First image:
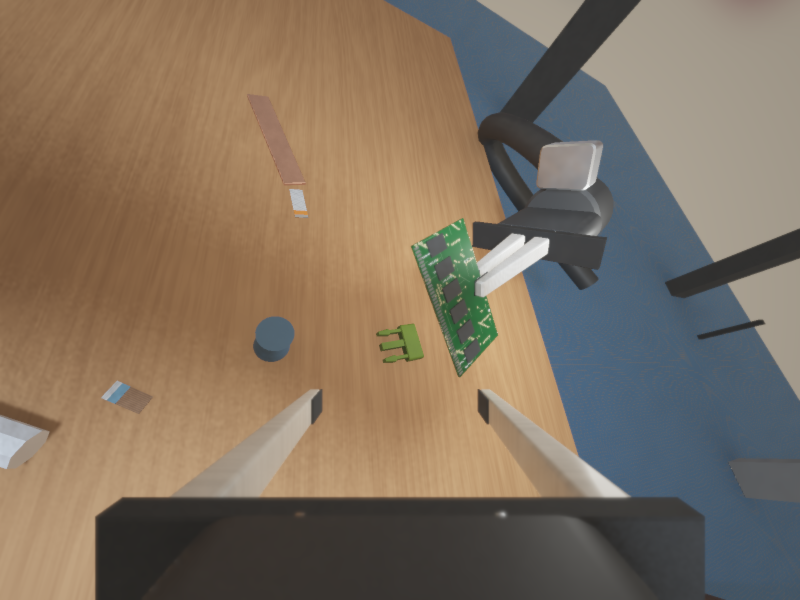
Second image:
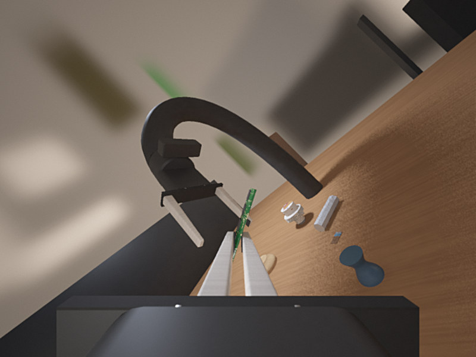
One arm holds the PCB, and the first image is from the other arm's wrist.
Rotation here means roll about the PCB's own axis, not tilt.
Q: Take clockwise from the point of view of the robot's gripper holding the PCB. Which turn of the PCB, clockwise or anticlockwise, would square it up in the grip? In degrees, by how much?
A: 18° anticlockwise

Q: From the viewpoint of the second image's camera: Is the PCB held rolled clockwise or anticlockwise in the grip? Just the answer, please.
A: clockwise
